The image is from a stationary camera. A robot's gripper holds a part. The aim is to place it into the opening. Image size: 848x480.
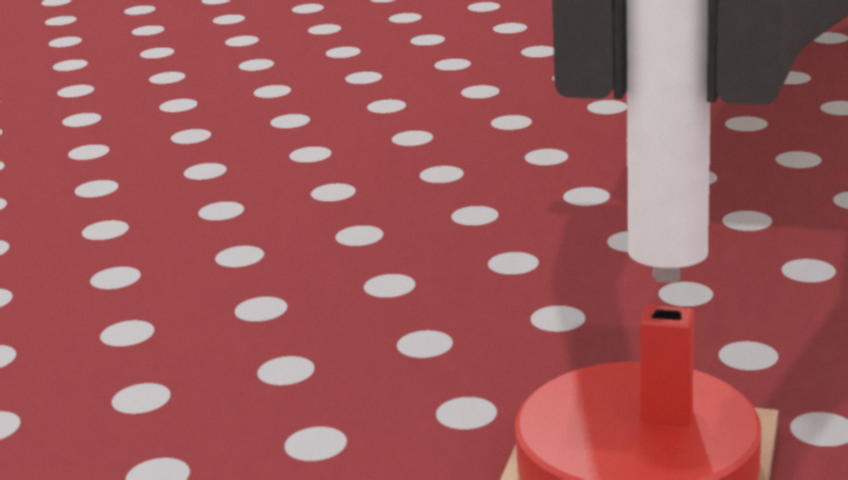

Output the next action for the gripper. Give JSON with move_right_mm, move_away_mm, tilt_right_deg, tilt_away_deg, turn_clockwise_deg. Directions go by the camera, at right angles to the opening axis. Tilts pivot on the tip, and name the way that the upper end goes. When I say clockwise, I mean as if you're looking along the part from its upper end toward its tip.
{"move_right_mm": -0.1, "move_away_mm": 0.0, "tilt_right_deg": 0, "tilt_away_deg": 0, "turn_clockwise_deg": 0}
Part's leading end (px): (667, 279)
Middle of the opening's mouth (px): (667, 314)
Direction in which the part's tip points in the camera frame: [0.06, 0.91, 0.42]
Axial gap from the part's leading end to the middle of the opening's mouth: 6 mm
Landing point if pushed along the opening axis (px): (667, 314)
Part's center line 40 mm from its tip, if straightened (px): (668, 35)
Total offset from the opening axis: 0 mm
